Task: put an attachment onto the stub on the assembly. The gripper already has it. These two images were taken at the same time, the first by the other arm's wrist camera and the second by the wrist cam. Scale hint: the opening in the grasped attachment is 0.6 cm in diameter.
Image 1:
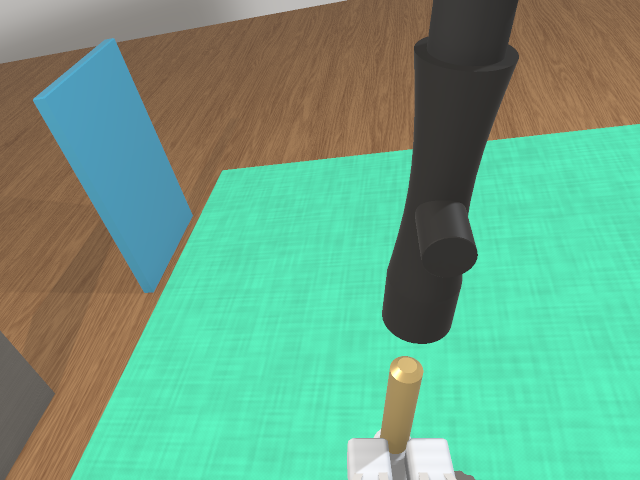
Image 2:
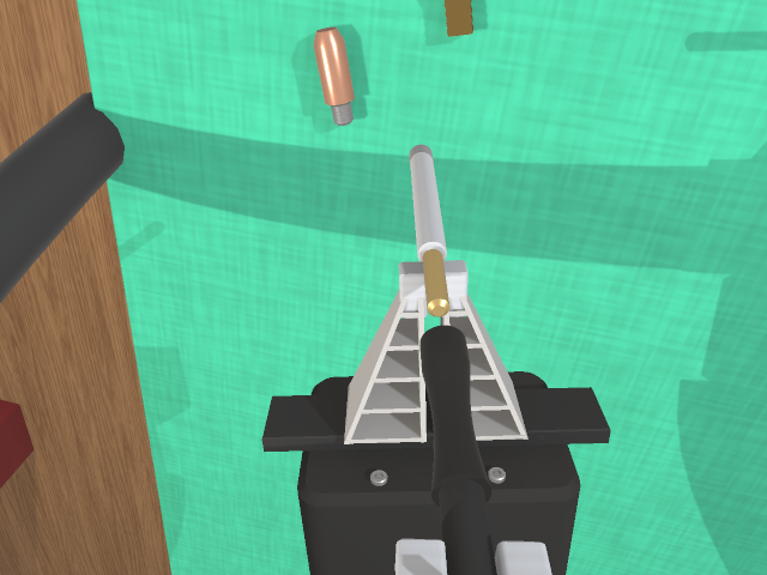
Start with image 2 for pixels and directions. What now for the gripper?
It's lined up and straight, so push it straight on.
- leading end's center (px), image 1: [416, 317]
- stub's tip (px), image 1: [407, 365]
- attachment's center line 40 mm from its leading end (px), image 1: [464, 58]
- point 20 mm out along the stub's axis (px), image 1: [422, 279]
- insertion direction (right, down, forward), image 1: [0.00, 0.76, 0.65]
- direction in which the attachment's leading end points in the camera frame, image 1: [0.00, 0.76, 0.65]
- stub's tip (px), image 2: [438, 311]
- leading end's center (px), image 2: [442, 342]
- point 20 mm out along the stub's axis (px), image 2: [445, 366]
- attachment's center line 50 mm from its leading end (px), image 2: [467, 541]
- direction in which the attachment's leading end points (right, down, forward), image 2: [0.01, -0.57, 0.82]
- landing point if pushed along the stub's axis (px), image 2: [439, 311]
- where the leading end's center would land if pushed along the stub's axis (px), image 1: [407, 365]
